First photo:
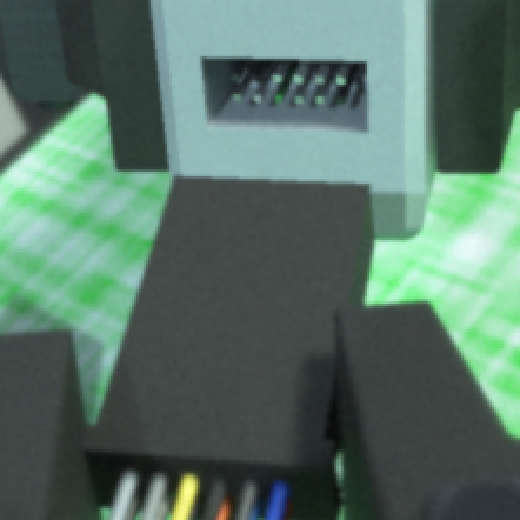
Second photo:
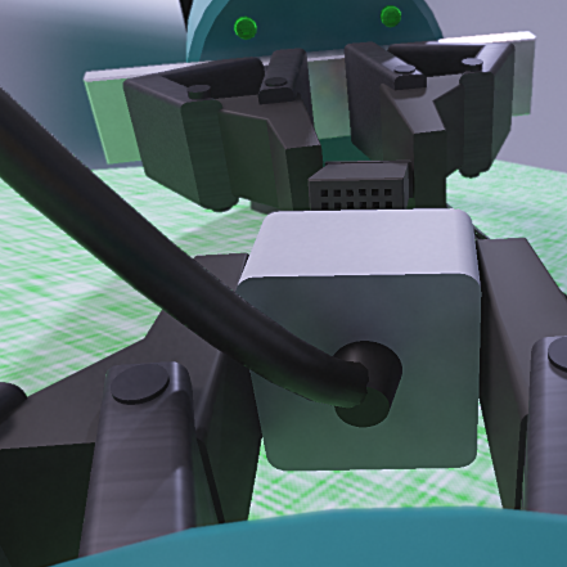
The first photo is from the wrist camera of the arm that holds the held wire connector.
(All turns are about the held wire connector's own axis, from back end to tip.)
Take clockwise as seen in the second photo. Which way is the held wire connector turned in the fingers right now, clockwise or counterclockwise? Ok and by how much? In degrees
Clockwise, 5°
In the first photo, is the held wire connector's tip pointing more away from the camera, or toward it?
Away
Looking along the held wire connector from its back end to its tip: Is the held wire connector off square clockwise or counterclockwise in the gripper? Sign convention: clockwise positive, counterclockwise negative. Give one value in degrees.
-5
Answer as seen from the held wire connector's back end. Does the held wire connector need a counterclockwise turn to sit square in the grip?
No
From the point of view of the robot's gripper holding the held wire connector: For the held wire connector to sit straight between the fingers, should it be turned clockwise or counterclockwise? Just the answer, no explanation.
Clockwise
